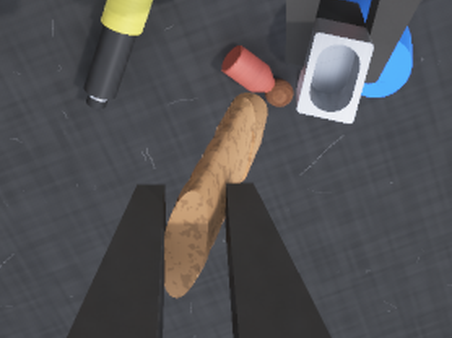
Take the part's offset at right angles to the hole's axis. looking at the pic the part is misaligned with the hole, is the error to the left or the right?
to the left
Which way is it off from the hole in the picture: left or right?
Left
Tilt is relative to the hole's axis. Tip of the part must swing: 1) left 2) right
1
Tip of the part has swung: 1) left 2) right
2
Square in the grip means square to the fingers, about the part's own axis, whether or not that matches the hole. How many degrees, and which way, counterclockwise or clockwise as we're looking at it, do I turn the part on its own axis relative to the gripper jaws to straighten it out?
11.3 degrees counterclockwise
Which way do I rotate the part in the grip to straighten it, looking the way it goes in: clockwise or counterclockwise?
counterclockwise
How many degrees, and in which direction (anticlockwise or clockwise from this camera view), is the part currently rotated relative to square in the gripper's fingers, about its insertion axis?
11.3°, clockwise
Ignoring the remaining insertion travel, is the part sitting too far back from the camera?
Yes.
